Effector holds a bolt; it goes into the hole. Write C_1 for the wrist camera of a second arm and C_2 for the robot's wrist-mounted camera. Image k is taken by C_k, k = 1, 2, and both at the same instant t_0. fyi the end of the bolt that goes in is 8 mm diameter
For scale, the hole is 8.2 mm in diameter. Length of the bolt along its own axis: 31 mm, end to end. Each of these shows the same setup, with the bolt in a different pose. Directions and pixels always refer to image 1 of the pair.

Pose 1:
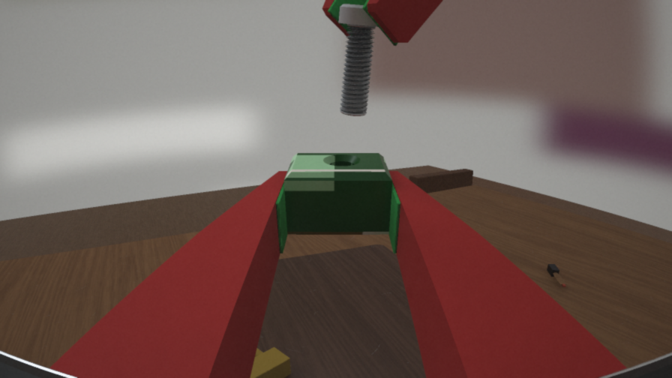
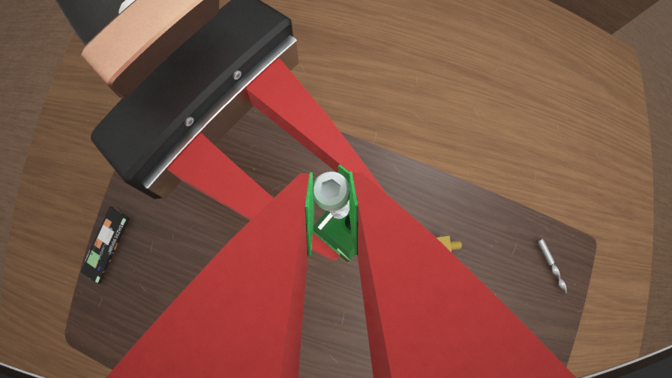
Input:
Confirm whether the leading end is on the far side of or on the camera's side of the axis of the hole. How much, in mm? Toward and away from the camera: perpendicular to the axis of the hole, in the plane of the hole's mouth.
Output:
Camera's side, 6.2 mm

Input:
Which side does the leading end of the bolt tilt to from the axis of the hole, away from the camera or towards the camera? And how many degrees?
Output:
Away, 5°
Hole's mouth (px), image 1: (341, 160)
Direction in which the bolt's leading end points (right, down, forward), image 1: [-0.08, 0.88, 0.48]

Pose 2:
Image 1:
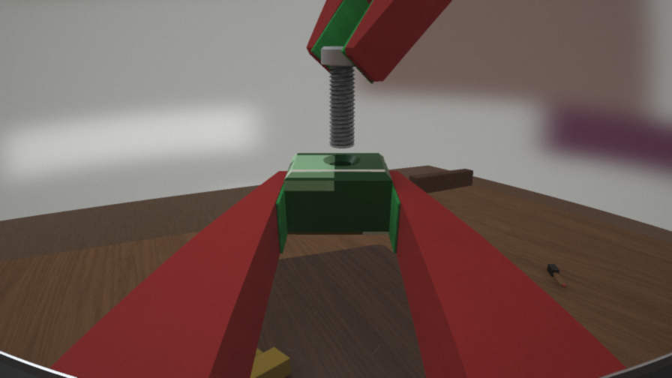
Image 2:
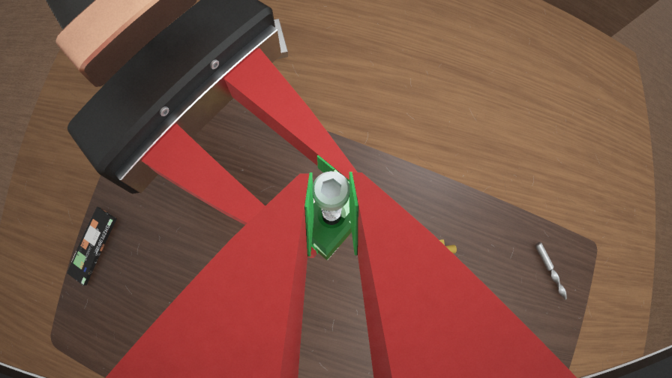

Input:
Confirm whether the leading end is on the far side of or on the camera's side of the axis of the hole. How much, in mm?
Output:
0.0 mm

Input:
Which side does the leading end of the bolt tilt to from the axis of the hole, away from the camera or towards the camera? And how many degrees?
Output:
0°
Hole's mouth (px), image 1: (341, 160)
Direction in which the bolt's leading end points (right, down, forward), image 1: [0.00, 0.92, 0.40]

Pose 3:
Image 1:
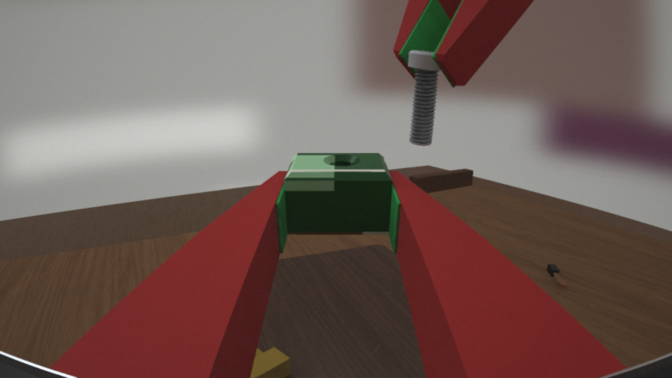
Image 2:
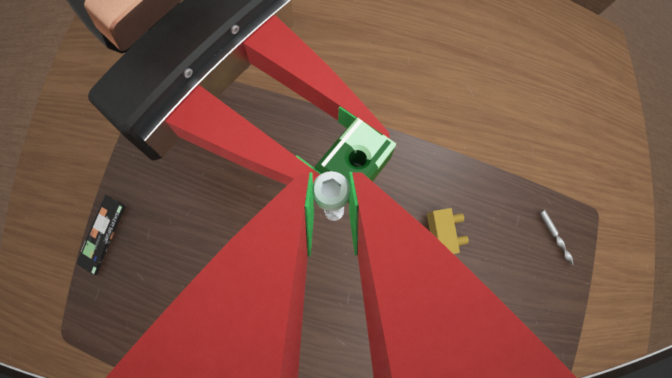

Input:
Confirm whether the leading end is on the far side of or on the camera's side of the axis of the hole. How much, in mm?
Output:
Far side, 10.6 mm

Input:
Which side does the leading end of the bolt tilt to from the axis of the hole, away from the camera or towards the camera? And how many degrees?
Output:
Away, 2°
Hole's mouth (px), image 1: (341, 160)
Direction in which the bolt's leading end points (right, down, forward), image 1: [-0.03, 0.90, 0.43]

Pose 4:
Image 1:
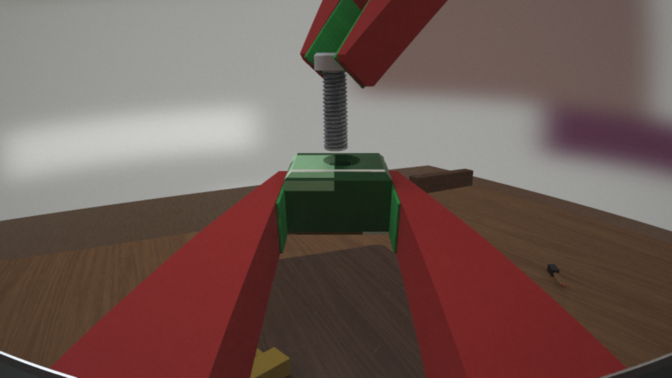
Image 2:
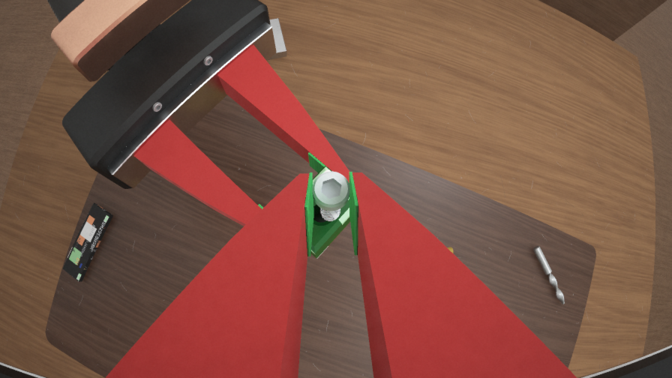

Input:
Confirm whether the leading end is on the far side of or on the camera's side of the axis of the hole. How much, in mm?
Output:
Far side, 3.4 mm

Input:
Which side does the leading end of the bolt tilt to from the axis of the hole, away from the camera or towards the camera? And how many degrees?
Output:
Towards, 1°
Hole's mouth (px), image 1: (341, 160)
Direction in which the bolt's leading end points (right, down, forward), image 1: [0.01, 0.92, 0.39]
